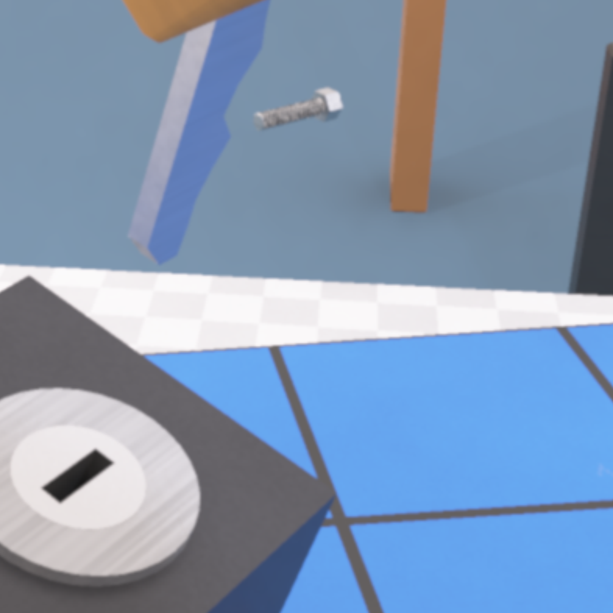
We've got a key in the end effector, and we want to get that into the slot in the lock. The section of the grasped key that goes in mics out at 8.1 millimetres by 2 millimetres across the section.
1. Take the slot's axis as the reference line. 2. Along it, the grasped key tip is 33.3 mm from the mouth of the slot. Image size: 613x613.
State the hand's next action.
Move the key 1.6 mm to the left and 5.1 mm further from the camera. Then push it straight in.
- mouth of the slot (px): (78, 475)
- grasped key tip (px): (158, 254)
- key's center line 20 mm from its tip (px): (225, 40)
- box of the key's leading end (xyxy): [140, 243, 177, 265]
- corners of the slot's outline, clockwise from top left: (40, 488), (95, 448), (115, 463), (60, 504)
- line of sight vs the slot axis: 44°
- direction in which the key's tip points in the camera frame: [-0.17, 0.76, 0.62]
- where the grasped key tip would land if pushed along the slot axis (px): (83, 515)
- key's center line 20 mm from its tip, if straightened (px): (220, 42)
